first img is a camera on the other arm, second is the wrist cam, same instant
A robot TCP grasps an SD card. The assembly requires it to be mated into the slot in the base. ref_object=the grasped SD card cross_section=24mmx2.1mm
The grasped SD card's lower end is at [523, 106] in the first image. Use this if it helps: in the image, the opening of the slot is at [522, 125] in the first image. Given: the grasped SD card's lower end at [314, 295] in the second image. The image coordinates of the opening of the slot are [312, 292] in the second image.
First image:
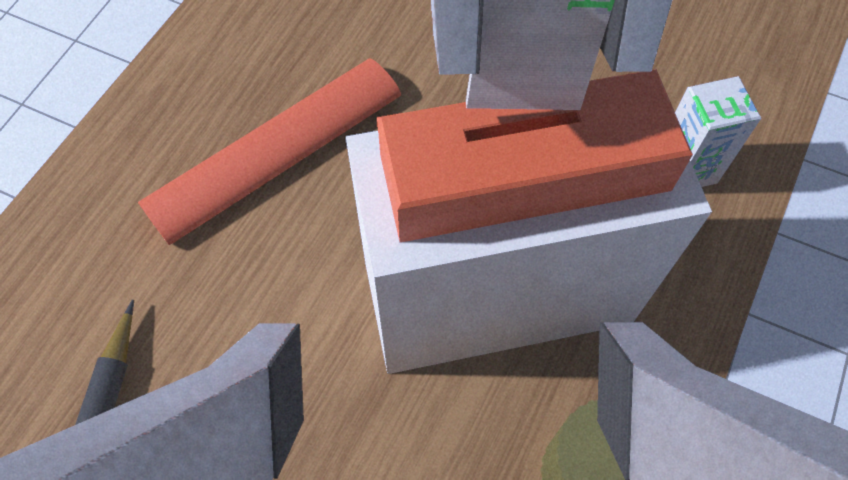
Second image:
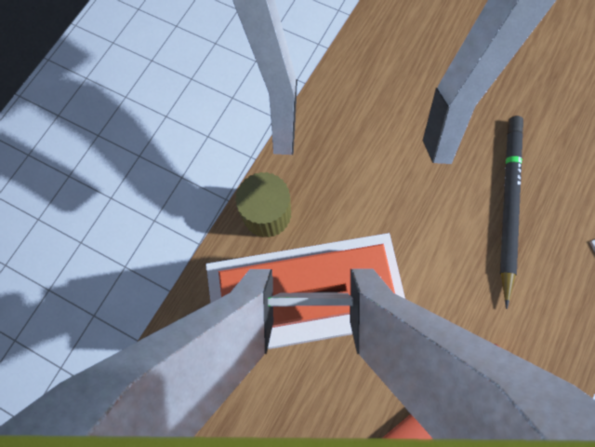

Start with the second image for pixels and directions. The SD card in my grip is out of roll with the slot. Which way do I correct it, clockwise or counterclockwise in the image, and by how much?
Counterclockwise, by 9.9°.

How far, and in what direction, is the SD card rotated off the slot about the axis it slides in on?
9.9 degrees clockwise

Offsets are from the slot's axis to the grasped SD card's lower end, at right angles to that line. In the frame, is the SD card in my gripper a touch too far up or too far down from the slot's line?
down

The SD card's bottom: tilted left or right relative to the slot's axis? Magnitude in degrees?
3.8° right

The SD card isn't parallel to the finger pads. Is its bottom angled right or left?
Right

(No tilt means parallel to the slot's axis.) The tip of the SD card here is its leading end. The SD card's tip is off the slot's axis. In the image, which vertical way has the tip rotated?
Up

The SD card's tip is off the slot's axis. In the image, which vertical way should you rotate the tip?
Down
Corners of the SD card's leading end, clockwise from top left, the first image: [465, 101], [578, 103], [580, 110], [466, 109]
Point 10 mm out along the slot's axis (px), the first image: [528, 97]
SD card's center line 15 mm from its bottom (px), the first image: [535, 50]
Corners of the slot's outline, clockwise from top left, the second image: [278, 294], [345, 283], [346, 291], [280, 302]
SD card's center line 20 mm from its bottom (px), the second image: [311, 299]
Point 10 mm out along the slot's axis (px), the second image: [313, 289]
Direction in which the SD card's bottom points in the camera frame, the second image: [0.07, 0.11, 0.99]
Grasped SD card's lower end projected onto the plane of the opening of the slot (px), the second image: [313, 297]
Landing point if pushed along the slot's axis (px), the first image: [520, 119]
